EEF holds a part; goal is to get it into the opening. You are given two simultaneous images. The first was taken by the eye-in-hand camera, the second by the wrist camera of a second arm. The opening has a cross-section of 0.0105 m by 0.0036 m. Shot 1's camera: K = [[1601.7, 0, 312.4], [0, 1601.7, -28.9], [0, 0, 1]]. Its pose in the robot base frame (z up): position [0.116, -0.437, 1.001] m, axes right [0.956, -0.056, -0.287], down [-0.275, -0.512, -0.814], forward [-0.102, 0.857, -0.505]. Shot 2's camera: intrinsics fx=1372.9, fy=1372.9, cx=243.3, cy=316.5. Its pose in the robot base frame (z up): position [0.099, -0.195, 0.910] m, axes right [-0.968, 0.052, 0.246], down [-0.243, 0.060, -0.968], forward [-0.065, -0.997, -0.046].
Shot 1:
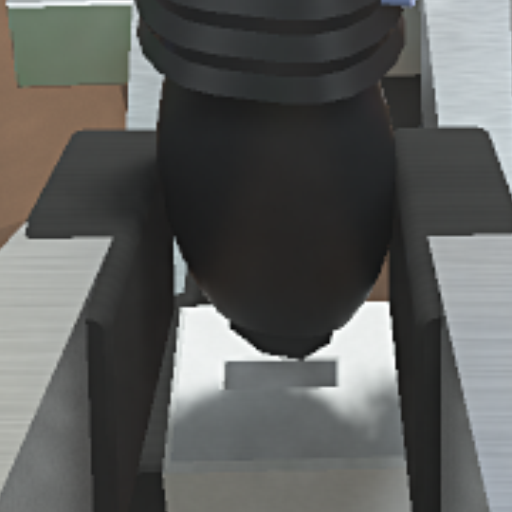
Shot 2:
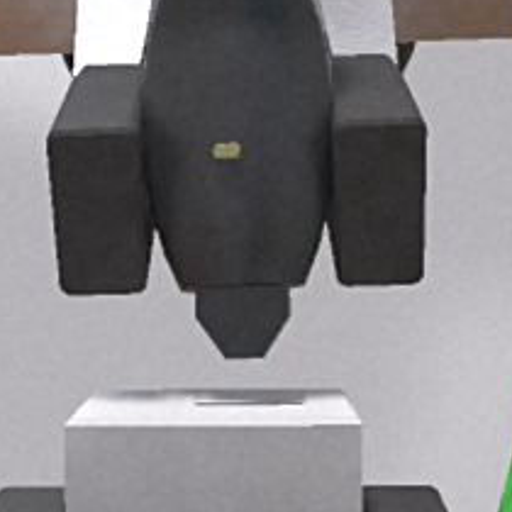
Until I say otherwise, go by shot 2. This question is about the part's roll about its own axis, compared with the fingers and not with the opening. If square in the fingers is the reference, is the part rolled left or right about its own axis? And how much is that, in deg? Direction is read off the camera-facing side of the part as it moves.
left, 11 degrees
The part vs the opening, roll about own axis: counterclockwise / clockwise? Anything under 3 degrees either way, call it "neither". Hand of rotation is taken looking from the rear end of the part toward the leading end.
clockwise
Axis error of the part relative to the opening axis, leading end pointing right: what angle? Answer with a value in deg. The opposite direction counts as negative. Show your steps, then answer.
Leading end at (244, 358)
30 mm back along its center line: (235, 62)
If it were straight, that would be at (243, 49)
The difference has a component of 8.2 px left
At about 10.14 px/mm, that's 8.2 / 10.14 = 0.8 mm
Its rear end leans asin(0.8 / 30) = 2° that way, so its leading end points right
Final answer: 2
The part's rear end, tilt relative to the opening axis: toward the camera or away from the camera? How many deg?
away, 11 degrees
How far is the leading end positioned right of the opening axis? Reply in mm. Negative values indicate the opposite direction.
-0.5
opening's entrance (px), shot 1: (280, 372)
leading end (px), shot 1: (283, 352)
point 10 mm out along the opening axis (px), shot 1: (275, 290)
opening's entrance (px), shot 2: (249, 402)
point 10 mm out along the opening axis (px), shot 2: (249, 299)
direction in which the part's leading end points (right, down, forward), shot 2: [0.03, 0.99, -0.12]
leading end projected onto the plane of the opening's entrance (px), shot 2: (244, 400)
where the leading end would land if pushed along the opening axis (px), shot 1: (285, 385)
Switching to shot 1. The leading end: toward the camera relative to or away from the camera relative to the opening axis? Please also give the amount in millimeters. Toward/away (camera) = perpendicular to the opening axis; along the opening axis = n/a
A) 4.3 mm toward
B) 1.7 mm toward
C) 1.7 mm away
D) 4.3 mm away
B
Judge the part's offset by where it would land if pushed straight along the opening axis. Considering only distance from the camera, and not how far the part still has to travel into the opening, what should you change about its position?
Move it farther from the camera
